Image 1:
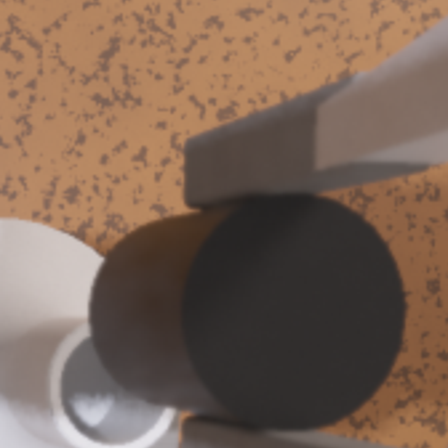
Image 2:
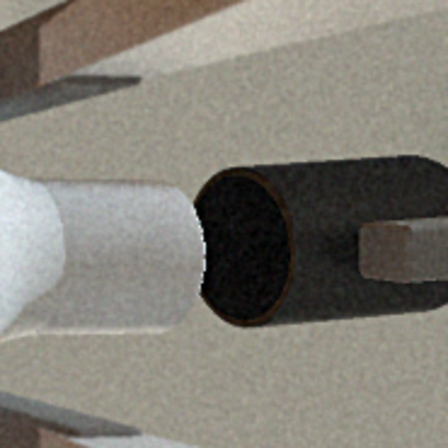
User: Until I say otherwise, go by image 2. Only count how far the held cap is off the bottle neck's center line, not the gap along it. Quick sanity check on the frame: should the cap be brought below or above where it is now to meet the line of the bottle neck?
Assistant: Below

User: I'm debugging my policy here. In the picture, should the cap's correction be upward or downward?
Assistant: Downward

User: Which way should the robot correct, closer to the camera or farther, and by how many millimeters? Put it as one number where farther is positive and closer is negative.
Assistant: -11 mm

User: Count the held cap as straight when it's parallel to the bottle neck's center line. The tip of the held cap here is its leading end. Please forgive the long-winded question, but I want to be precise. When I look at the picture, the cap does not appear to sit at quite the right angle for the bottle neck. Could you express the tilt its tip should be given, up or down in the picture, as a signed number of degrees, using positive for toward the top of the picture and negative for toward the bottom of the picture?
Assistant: +4°

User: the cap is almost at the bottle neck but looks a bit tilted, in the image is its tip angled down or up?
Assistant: its tip is angled down.

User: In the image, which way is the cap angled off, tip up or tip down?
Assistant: Tip down
